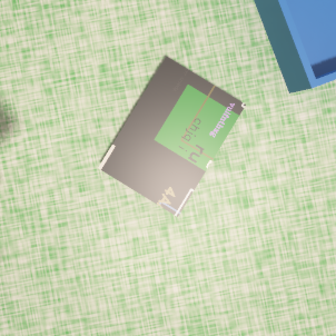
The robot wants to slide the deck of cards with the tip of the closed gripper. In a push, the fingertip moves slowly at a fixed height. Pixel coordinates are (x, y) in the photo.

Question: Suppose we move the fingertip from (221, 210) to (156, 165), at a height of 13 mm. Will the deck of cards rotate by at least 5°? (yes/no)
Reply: yes
